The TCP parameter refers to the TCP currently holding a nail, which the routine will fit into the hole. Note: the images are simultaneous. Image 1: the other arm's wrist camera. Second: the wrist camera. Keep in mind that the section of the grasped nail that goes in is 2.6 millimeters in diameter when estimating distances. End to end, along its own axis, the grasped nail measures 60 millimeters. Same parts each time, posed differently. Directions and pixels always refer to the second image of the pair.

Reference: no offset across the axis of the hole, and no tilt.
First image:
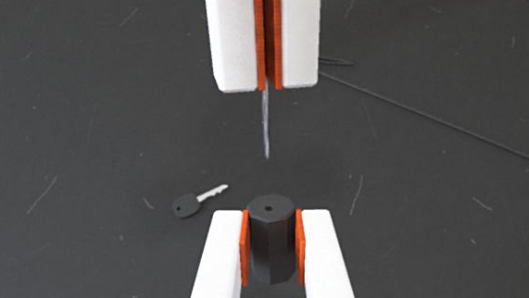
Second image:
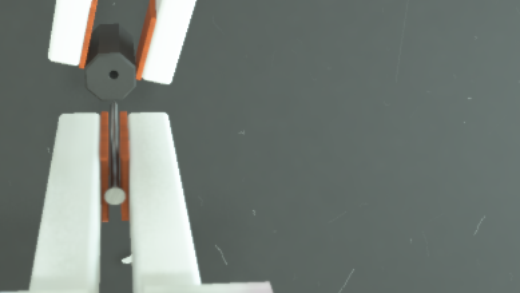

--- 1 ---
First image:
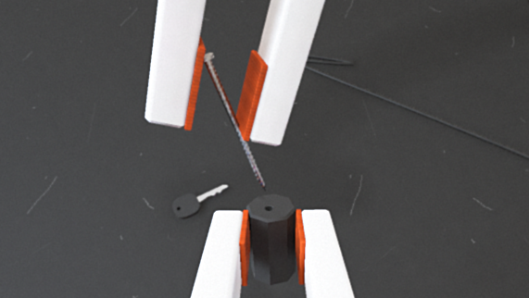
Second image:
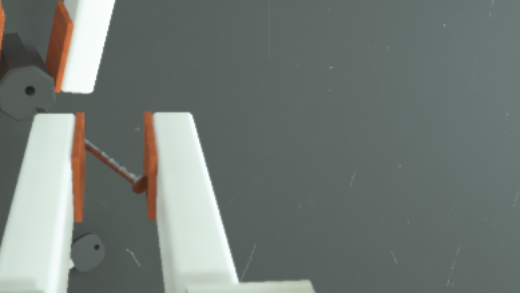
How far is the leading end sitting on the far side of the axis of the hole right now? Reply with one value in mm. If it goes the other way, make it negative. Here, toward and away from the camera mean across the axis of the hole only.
4

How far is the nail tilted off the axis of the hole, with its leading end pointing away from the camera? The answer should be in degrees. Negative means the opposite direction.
-6
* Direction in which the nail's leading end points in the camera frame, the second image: [-0.65, -0.38, 0.66]
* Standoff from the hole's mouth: 7 mm
